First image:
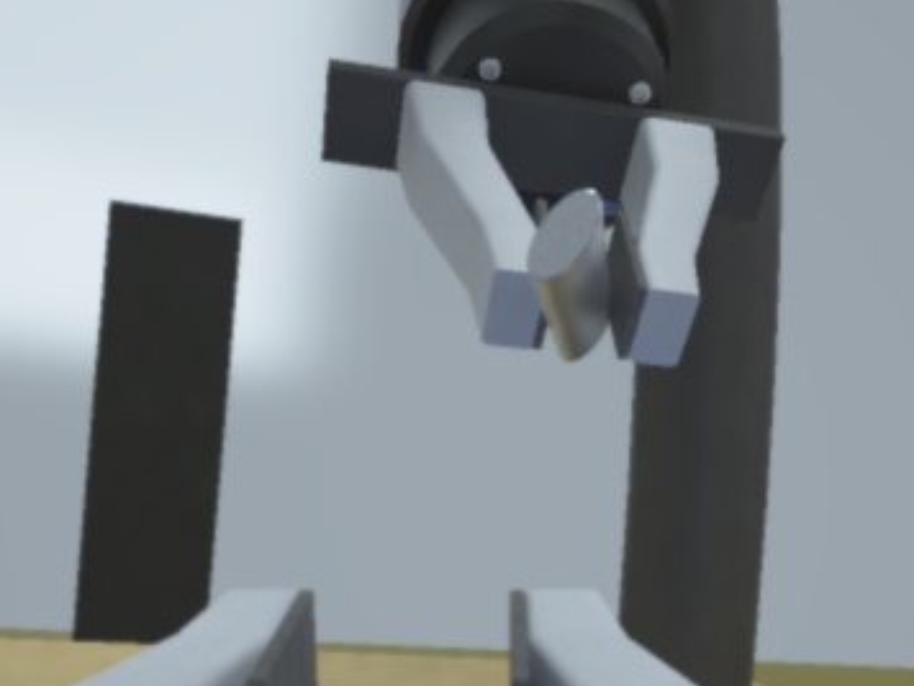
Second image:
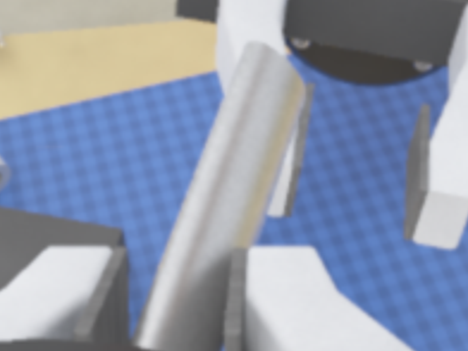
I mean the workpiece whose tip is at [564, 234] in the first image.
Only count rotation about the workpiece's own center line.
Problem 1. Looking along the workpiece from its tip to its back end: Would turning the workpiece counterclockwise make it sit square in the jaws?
yes
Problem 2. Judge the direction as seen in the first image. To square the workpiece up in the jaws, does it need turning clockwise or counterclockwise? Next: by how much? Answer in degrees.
counterclockwise, 30.6 deg
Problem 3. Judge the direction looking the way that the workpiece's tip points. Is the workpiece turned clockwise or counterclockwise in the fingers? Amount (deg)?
counterclockwise, 30.6 deg
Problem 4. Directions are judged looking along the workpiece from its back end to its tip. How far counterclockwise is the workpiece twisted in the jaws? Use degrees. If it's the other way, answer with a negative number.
+30.6
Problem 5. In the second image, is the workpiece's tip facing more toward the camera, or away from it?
away
